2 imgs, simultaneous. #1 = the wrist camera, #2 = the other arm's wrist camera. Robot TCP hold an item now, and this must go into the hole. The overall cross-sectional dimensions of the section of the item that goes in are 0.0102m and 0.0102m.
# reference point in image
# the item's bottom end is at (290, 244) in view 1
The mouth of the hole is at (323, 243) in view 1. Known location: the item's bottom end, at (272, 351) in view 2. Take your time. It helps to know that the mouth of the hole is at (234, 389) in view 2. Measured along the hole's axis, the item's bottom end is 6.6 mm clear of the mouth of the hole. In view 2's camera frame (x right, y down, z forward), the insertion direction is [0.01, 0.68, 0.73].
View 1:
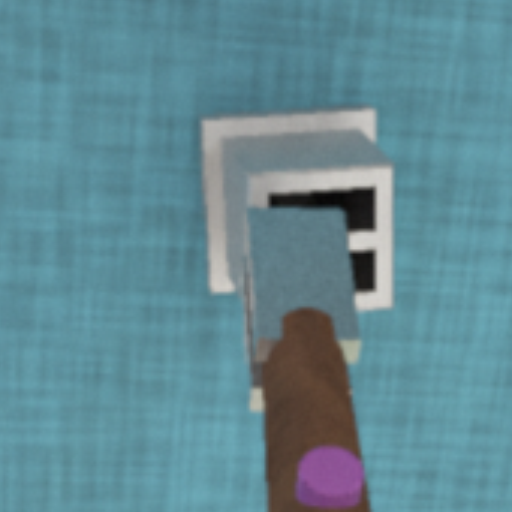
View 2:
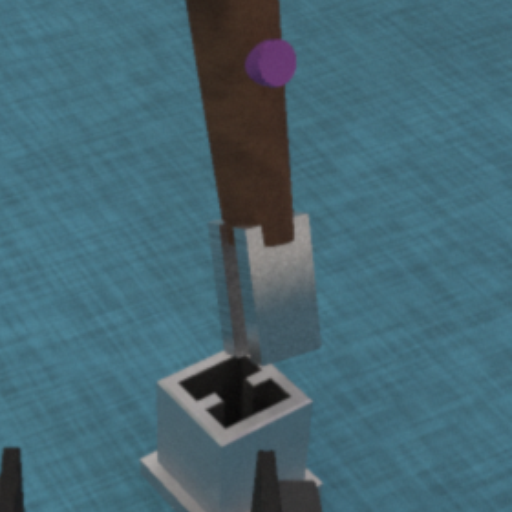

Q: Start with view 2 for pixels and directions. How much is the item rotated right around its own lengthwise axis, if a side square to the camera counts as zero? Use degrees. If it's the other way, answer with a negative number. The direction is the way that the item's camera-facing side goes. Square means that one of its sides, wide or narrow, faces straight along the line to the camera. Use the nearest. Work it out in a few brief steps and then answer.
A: Across its tip, its midline runs from (244, 360) to (300, 343)
Square to the camera, that would run from (239, 355) to (306, 347)
So it's rolled about 31° right
Answer: 31

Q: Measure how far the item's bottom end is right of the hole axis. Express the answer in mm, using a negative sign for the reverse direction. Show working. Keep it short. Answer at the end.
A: Tip at (272, 351), hole at (234, 389)
Gap along the axis ≈ 6.6 mm
Pushed straight in, it lands at (270, 385)
Its miss has a component of 35.8 px right
Scale that way ≈ 6.78 px/mm
Offset = 35.8 / 6.78 = 5.3 mm
Answer: 5.3

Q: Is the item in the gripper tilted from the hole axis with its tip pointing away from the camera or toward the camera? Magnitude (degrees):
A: 24 degrees toward

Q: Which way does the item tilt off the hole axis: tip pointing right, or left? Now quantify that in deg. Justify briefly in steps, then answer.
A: Tip at (272, 351)
30 mm back along its center line: (248, 141)
If it were straight, that would be at (285, 174)
The difference has a component of 39.1 px left
At about 7.59 px/mm, that's 39.1 / 7.59 = 5.2 mm
Its tail end leans asin(5.2 / 30) = 10° that way, so its tip points right
Answer: 10 degrees right

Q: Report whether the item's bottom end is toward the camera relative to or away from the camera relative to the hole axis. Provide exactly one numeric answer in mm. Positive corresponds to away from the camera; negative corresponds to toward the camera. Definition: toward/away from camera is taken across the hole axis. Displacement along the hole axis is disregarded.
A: 1.4
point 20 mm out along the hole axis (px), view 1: (365, 299)
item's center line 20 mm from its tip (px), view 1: (304, 379)
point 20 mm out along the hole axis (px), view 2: (239, 282)
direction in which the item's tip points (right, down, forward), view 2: [0.15, 0.92, 0.37]
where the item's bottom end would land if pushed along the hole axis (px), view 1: (278, 227)

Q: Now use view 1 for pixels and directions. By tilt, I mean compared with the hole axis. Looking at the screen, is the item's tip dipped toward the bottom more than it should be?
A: No

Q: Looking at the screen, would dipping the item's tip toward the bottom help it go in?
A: Yes
